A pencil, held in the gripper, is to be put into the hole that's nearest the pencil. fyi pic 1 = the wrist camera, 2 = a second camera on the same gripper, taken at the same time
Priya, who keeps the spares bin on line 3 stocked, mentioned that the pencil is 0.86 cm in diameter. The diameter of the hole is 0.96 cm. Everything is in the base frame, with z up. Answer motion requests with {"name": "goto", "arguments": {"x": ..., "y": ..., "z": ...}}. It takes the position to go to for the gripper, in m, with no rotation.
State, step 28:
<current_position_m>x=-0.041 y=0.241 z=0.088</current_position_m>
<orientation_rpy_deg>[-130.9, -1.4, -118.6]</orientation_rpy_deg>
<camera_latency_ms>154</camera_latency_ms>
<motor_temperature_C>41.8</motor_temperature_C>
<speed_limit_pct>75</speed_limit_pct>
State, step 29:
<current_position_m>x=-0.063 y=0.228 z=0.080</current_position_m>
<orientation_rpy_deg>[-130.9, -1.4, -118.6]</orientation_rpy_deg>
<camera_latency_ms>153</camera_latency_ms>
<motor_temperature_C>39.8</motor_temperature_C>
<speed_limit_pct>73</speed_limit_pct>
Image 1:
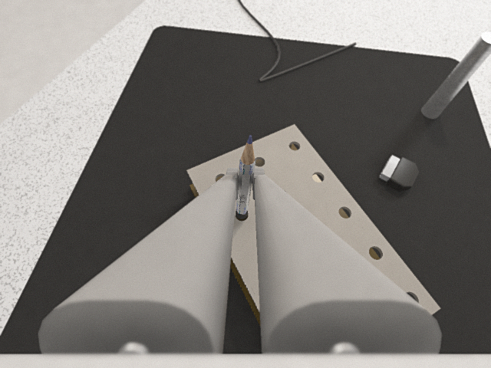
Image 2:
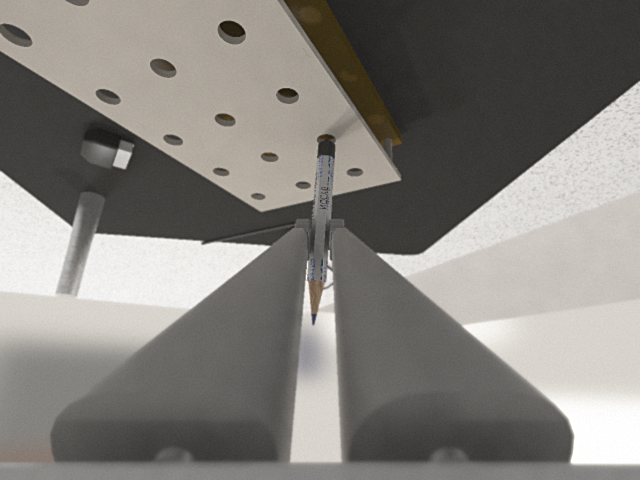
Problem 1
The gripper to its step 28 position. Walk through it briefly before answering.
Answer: Now at x=-0.063 y=0.228 z=0.080
Move by x=0.022 y=0.013 z=0.008
x: -0.063 + 0.022 = -0.041
y: 0.228 + 0.013 = 0.241
z: 0.080 + 0.008 = 0.088
Answer: {"name": "goto", "arguments": {"x": -0.041, "y": 0.241, "z": 0.088}}
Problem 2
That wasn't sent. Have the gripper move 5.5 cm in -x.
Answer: {"name": "goto", "arguments": {"x": -0.118, "y": 0.228, "z": 0.080}}
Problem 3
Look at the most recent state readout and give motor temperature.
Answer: 39.8 C
